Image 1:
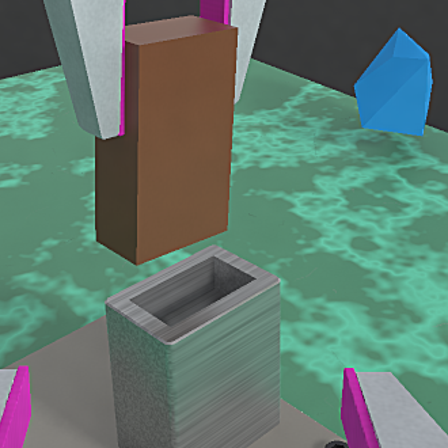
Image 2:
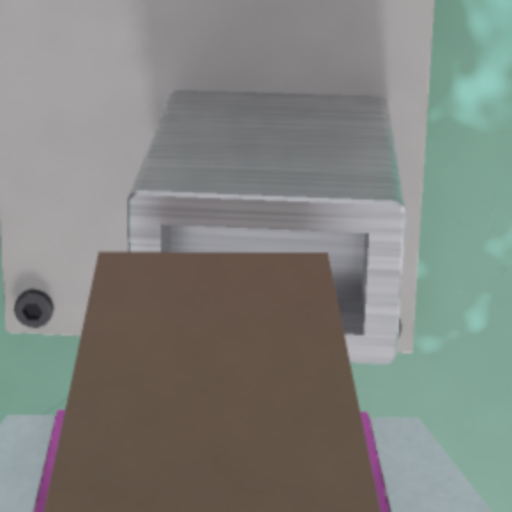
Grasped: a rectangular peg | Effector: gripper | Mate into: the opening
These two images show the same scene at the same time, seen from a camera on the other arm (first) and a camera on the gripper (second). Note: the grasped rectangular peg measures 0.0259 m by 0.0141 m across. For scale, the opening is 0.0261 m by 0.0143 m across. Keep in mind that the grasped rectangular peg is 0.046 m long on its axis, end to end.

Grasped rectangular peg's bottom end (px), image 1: (162, 235)
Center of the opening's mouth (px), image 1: (193, 289)
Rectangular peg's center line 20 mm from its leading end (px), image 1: (164, 150)
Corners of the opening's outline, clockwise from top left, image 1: (128, 299), (213, 255), (256, 278), (170, 327)
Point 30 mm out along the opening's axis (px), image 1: (188, 169)
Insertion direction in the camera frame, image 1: [0.04, 0.92, 0.39]
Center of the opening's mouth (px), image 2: (263, 280)
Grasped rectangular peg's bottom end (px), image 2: (212, 307)
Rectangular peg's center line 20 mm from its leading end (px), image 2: (212, 408)
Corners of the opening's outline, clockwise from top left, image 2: (160, 224), (369, 233), (364, 335), (161, 325)
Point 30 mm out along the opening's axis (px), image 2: (248, 415)
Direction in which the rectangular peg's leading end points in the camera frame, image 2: [0.01, -0.32, 0.95]
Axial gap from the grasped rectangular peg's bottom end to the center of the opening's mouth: 14.5 mm
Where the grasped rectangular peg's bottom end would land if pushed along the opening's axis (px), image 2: (223, 252)
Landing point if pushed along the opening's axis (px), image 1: (165, 291)

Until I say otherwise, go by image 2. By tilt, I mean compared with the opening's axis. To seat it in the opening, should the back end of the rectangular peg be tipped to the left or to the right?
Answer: left

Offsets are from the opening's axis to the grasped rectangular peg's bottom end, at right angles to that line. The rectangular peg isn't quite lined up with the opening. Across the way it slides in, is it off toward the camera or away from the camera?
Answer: toward

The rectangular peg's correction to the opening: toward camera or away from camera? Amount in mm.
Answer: Away from camera, 3.1 mm.

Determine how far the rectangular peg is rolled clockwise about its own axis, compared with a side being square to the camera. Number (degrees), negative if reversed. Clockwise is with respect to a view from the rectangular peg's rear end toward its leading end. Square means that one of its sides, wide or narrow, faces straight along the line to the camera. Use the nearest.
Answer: 0

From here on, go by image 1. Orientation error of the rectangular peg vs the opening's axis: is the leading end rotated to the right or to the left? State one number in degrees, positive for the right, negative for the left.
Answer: -4

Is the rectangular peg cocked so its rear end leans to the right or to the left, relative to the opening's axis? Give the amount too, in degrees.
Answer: 4° right
